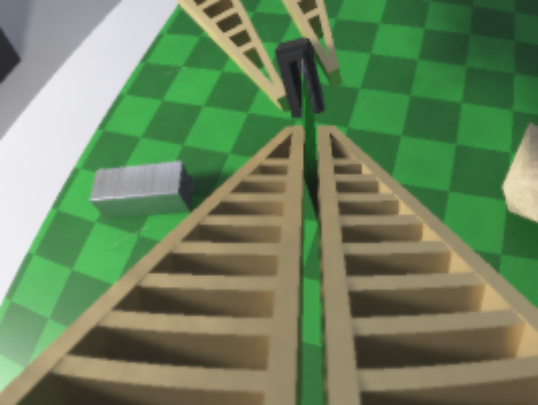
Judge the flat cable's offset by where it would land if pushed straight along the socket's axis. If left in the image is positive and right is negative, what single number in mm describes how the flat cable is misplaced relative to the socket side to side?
-2.5 mm
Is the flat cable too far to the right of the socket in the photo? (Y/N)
Y
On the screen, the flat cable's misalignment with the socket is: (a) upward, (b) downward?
(a) upward
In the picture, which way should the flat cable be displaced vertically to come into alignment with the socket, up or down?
Down
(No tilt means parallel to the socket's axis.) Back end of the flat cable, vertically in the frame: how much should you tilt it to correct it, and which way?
12.0°, up
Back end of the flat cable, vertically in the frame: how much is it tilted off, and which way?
12.0°, down
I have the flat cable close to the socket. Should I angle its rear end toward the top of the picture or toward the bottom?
Top
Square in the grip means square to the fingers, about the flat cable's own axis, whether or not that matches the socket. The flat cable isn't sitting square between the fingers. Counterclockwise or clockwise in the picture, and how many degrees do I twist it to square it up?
Clockwise, 13.3°
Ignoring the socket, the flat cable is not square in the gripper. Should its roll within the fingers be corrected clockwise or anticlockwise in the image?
Clockwise
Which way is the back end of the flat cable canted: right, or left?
It's canted right.
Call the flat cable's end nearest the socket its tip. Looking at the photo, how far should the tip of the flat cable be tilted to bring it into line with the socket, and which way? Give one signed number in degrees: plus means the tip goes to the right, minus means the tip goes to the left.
2.3°
